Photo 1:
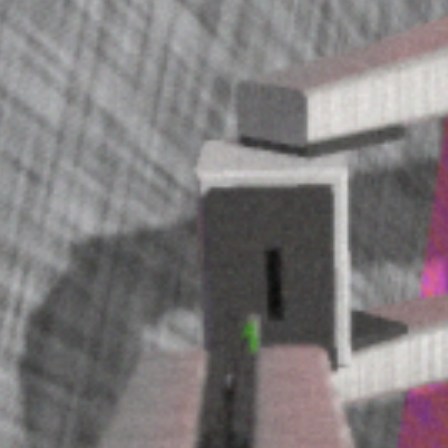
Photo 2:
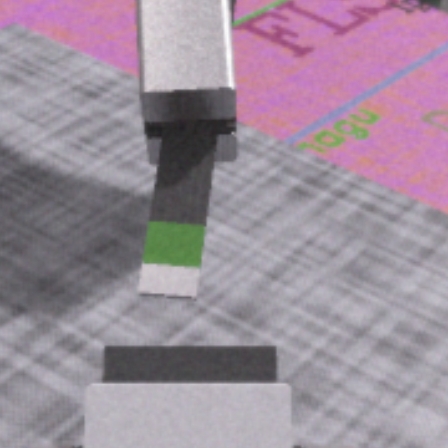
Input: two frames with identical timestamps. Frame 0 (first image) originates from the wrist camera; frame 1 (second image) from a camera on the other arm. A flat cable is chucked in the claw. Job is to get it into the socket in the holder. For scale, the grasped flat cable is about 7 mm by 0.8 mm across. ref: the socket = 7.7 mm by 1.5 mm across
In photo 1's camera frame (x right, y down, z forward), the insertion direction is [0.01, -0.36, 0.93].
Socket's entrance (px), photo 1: (273, 286)
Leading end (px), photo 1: (255, 349)
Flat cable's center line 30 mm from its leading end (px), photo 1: (232, 429)
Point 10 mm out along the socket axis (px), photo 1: (270, 314)
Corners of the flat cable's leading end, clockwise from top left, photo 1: (249, 314), (258, 314), (260, 383), (252, 383)
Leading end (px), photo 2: (167, 296)
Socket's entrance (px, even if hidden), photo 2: (193, 370)
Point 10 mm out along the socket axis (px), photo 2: (194, 294)
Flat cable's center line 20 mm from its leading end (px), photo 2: (187, 157)
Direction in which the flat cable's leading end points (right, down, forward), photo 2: [-0.10, 0.94, -0.34]
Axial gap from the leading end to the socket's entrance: 10.6 mm
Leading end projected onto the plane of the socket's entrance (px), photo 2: (165, 376)
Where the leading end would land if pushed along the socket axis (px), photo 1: (259, 317)
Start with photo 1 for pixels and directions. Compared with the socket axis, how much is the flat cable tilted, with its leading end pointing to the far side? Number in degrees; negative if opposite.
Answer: 6
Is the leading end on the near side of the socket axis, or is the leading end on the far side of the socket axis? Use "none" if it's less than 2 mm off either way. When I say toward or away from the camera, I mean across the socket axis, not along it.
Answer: Far side
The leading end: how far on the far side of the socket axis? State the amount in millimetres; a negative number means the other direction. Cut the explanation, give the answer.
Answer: 3.6
